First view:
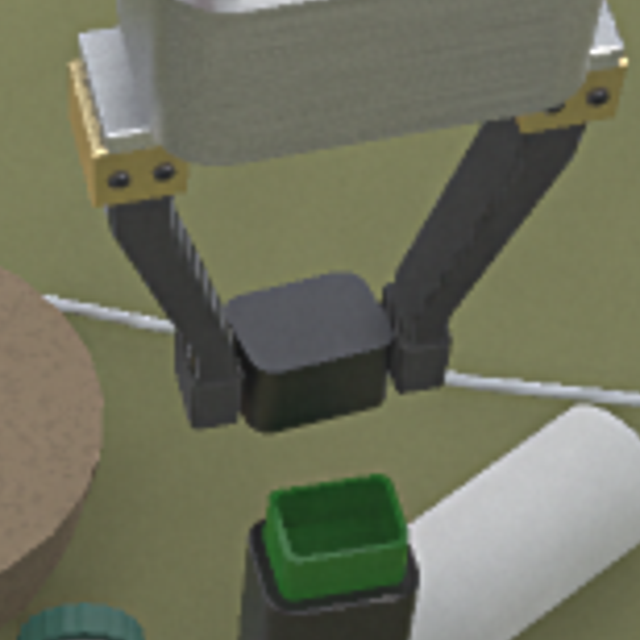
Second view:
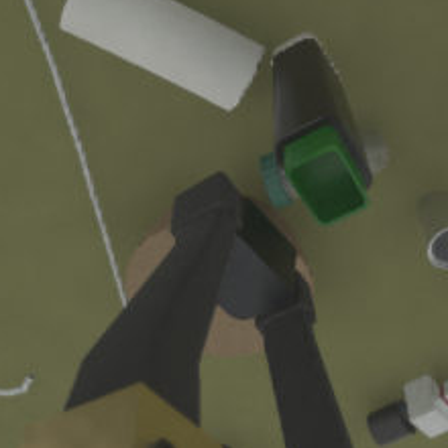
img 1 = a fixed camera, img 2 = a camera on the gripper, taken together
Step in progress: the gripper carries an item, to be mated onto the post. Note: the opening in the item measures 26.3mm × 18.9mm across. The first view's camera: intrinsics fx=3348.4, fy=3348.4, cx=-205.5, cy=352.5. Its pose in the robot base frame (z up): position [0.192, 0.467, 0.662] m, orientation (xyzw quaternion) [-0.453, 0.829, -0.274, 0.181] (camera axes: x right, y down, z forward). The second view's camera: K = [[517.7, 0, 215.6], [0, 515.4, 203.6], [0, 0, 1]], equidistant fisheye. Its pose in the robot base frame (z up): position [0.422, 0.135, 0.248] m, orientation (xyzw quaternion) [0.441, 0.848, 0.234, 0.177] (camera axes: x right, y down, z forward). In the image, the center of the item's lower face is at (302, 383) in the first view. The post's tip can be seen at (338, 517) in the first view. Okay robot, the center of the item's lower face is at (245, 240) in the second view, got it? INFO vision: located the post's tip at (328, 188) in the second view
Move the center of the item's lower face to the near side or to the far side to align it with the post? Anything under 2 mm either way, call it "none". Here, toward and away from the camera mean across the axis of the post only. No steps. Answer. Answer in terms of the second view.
near side
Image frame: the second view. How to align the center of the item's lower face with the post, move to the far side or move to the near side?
near side
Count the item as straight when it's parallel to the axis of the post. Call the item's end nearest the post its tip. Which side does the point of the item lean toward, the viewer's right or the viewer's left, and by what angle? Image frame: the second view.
The viewer's right, 6.7°
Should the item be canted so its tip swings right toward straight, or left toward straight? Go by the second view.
Left
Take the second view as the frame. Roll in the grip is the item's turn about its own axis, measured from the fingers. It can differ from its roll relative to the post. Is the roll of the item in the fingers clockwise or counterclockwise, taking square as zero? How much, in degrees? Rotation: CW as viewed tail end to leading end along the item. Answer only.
counterclockwise, 8.4°
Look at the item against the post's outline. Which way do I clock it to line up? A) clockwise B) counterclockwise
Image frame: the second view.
A
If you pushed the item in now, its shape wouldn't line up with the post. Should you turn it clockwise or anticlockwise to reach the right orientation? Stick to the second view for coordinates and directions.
Turn it clockwise.
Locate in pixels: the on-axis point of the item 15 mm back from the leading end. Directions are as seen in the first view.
(307, 331)
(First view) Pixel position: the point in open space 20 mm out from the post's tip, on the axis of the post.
(346, 457)
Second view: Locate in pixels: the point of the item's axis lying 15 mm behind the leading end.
(236, 273)
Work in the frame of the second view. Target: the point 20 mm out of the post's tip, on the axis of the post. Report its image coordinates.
(334, 227)
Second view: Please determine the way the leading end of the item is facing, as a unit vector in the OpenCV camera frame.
[0.21, -0.57, 0.79]
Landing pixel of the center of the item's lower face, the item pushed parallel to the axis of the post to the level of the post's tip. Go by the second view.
(246, 228)
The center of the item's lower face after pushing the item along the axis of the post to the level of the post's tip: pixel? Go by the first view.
(300, 402)
